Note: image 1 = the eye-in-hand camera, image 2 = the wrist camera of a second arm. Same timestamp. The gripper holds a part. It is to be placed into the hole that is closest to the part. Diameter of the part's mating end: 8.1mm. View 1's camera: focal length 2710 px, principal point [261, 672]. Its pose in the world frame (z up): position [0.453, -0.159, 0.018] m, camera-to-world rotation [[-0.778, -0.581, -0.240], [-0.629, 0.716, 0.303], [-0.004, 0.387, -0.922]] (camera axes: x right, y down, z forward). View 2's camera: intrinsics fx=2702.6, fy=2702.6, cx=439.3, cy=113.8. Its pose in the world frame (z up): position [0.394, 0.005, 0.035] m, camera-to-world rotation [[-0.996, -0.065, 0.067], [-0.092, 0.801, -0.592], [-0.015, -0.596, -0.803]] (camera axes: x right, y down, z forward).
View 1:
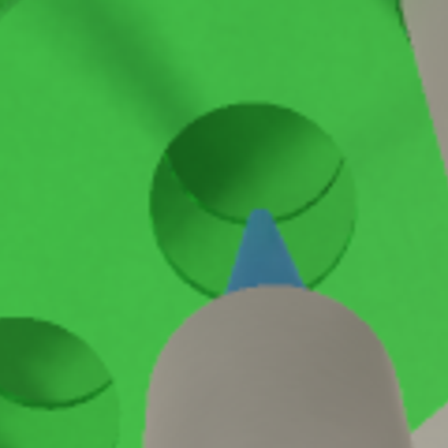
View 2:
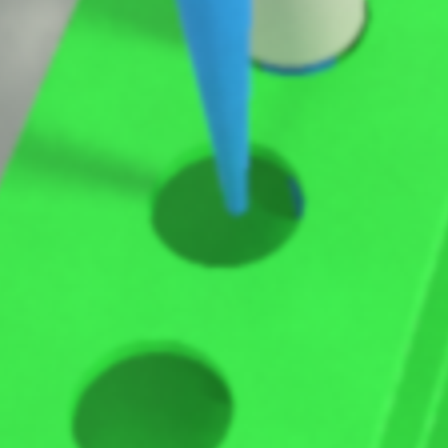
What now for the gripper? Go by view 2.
It's lined up and straight, so guide it straight in.
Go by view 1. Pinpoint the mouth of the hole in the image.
[253, 206]
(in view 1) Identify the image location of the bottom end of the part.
[260, 220]
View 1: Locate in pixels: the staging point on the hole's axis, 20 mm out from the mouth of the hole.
[250, 283]
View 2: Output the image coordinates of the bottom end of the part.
[236, 206]
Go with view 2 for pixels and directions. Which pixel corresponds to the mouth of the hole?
[226, 202]
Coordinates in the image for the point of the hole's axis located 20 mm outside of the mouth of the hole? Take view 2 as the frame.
[207, 63]
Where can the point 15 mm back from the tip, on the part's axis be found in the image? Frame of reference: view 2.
[225, 100]
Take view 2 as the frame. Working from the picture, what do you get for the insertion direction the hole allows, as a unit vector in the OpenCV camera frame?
[0.02, 0.60, 0.80]
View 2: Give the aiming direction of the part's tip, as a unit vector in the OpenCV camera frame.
[0.00, 0.61, 0.79]
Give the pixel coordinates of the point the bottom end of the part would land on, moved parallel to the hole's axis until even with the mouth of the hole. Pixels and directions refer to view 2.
[236, 207]
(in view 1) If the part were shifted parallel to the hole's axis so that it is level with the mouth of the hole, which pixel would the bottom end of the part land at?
[260, 219]
